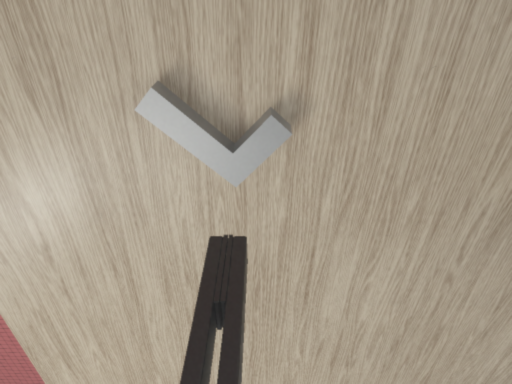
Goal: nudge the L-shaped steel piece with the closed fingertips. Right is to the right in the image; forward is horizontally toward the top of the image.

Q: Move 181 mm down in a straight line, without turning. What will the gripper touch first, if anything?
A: Nothing
